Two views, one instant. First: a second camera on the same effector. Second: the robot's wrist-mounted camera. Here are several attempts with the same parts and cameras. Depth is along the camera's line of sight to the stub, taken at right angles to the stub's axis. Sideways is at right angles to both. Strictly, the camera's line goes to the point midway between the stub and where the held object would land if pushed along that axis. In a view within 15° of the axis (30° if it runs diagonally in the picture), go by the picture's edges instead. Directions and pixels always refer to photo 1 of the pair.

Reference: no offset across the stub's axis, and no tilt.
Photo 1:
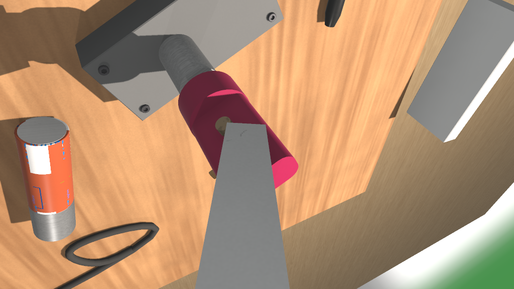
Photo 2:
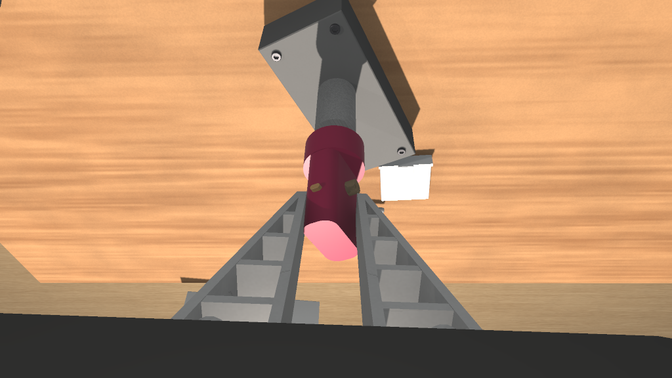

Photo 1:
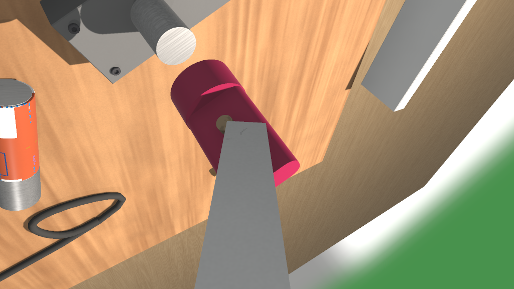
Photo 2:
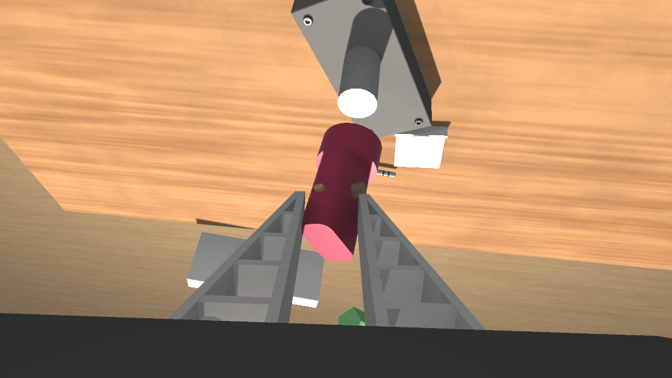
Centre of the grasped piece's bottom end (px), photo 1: (200, 85)
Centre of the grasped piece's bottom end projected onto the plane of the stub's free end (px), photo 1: (171, 48)

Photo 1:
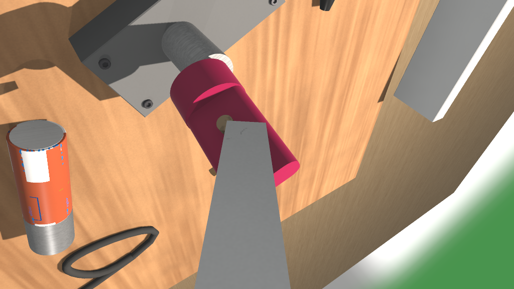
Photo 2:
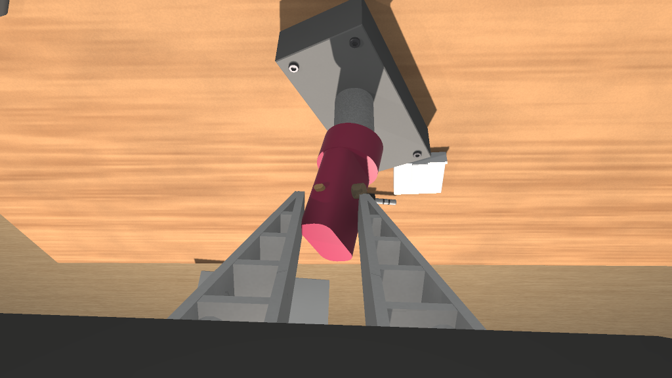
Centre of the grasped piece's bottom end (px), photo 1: (200, 84)
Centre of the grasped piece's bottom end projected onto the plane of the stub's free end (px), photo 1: (197, 80)

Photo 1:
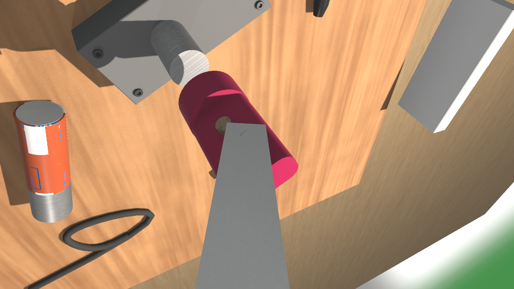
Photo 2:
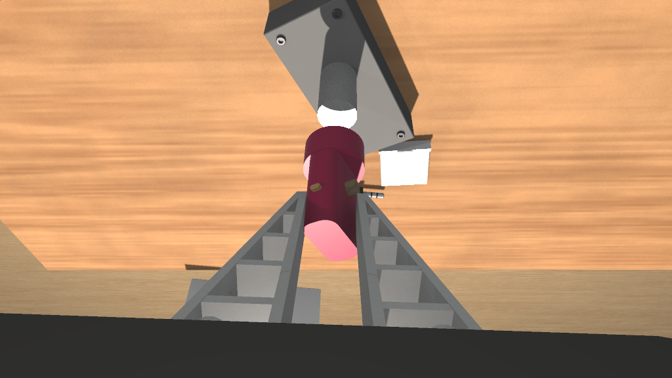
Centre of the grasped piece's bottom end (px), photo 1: (208, 97)
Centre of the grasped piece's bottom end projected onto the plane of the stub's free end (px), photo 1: (190, 70)

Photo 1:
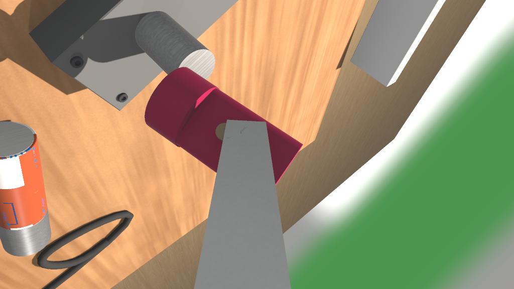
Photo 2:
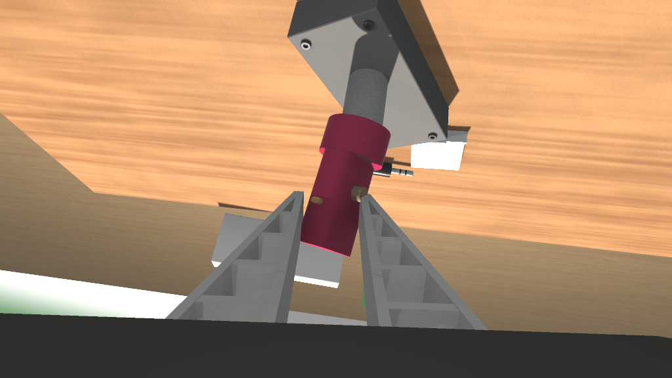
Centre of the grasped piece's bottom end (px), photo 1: (168, 97)
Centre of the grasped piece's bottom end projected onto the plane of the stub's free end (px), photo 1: (157, 85)

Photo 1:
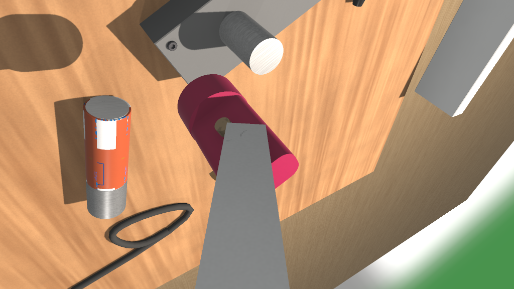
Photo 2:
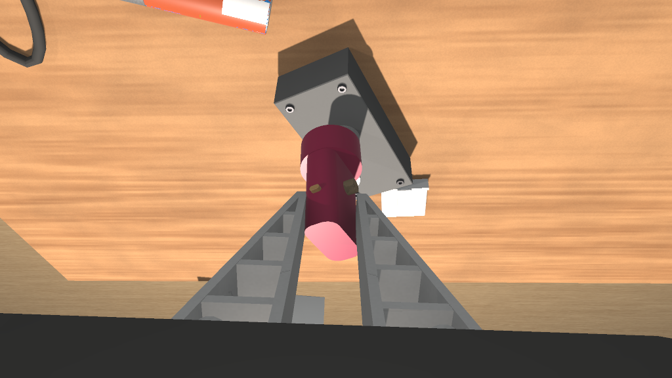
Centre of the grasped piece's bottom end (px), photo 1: (206, 101)
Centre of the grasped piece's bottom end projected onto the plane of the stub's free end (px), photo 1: (195, 87)
